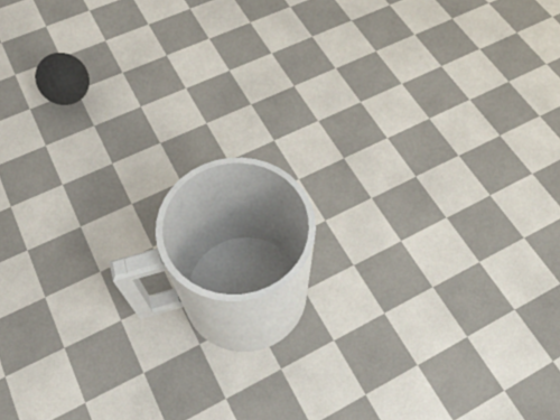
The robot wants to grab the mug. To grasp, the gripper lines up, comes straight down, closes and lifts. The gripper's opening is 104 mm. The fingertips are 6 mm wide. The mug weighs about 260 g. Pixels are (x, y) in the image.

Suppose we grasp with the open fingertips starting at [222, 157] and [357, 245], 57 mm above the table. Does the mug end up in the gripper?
No.
